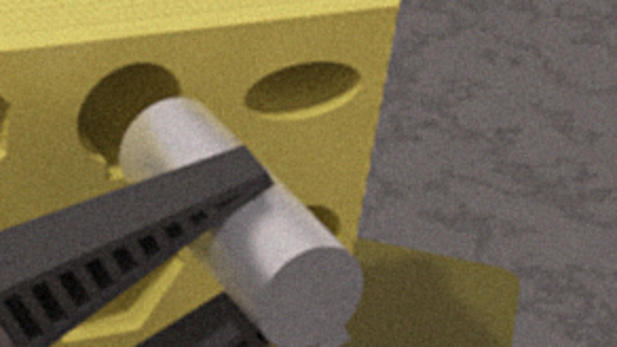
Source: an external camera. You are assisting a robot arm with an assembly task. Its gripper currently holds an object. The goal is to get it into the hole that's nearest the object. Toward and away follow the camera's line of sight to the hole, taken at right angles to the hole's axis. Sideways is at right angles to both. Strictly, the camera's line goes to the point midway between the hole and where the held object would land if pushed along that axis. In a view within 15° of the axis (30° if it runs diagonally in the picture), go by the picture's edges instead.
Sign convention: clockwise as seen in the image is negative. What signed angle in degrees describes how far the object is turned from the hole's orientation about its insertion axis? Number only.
32
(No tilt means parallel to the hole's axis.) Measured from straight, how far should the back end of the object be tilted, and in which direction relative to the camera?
2°, away from the camera
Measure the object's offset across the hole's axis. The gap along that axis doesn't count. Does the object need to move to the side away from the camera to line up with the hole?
No
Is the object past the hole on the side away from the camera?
Yes
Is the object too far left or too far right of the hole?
right
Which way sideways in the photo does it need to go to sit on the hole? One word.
left
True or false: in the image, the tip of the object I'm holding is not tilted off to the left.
False
